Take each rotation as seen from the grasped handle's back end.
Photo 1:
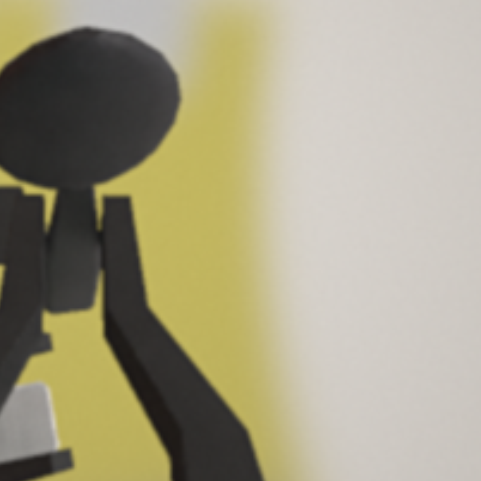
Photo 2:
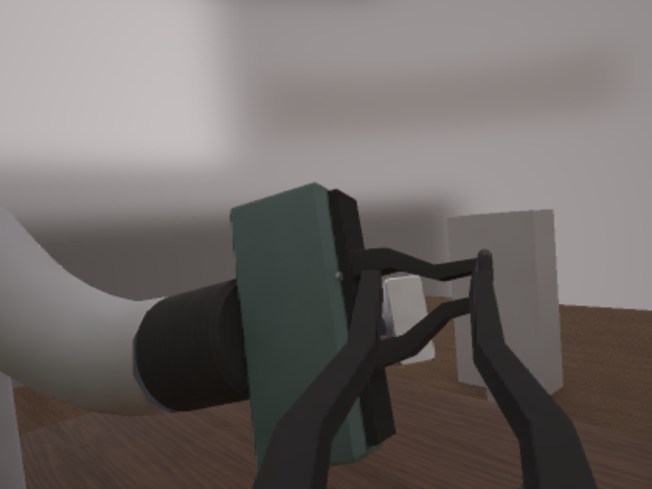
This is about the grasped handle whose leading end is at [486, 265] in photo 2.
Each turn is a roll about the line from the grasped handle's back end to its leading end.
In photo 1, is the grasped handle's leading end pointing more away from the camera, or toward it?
away

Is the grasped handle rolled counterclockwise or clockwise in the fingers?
counterclockwise

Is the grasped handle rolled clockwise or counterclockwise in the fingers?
counterclockwise
